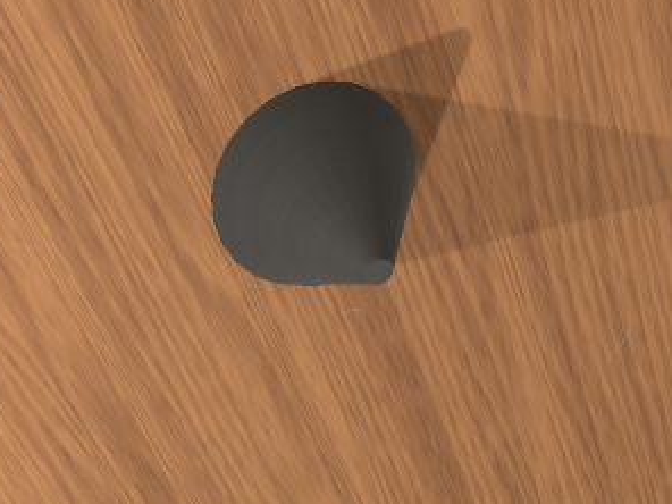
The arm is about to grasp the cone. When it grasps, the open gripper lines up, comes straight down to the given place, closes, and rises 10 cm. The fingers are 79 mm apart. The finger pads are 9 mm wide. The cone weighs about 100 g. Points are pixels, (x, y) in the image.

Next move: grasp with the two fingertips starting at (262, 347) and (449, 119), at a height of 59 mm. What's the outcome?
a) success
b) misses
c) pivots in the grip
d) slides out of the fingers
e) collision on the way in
a
